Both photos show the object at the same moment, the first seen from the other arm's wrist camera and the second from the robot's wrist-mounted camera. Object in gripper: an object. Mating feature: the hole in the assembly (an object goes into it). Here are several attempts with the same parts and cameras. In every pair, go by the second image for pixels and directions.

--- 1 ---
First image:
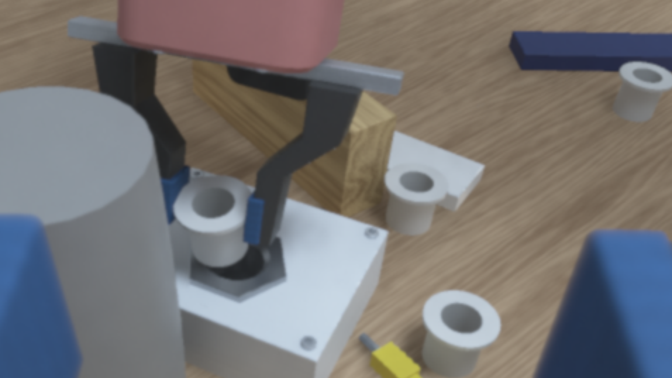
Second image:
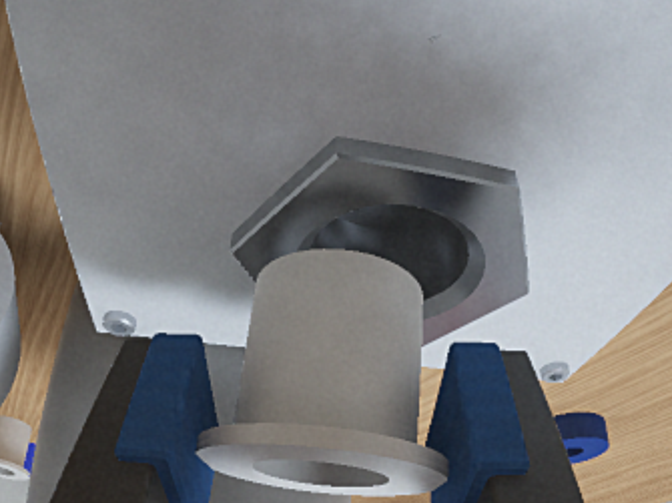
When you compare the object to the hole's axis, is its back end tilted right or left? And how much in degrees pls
Left, 5°
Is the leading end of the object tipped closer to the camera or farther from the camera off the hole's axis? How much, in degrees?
Closer, 7°

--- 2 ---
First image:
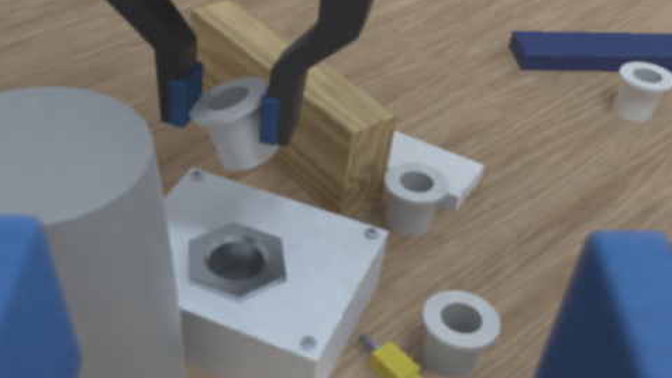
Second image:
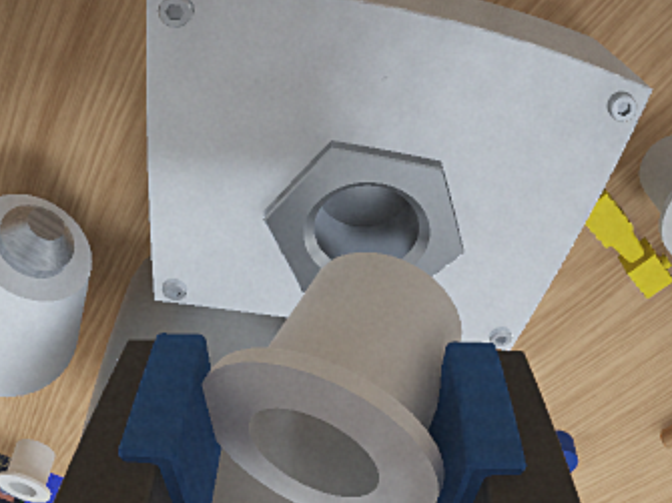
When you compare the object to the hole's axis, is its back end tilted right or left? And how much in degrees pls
Left, 22°

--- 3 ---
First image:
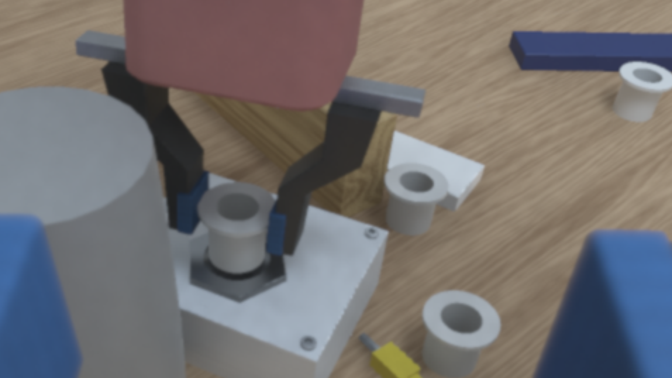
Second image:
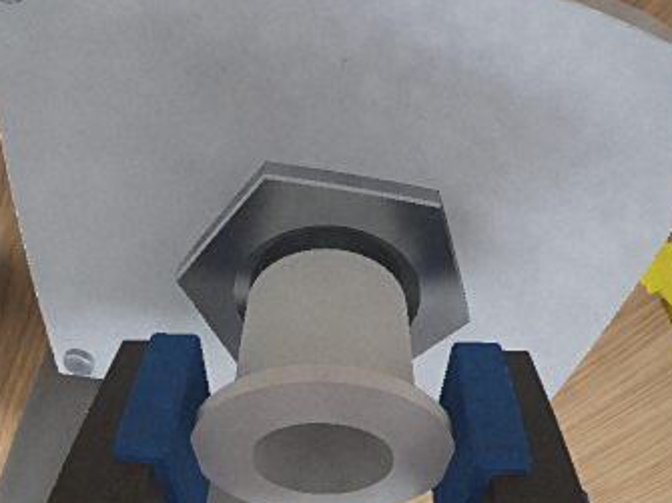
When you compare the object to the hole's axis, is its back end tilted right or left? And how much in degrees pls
0°
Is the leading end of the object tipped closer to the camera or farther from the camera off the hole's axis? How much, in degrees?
0°

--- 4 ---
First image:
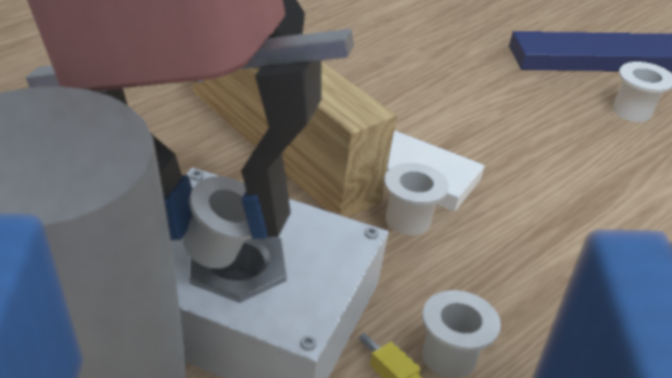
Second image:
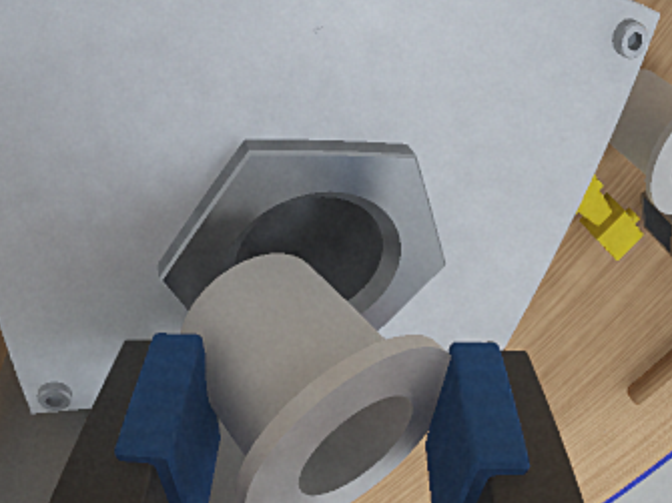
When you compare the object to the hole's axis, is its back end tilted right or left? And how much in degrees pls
Right, 19°

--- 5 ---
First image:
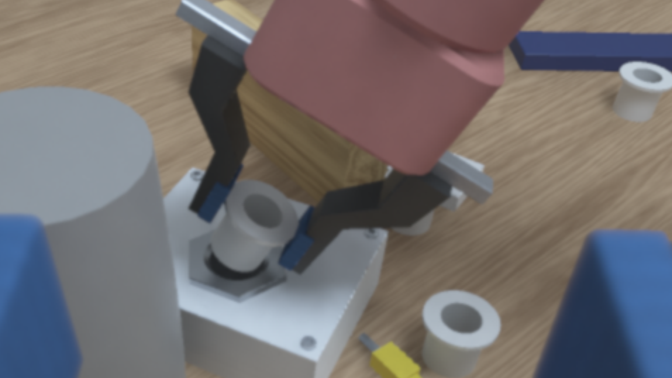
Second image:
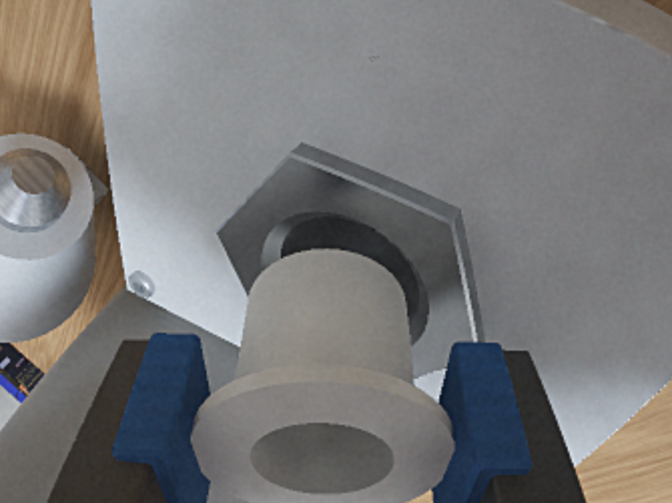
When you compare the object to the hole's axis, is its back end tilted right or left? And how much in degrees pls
Right, 22°
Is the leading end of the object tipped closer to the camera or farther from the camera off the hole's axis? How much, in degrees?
Farther, 10°
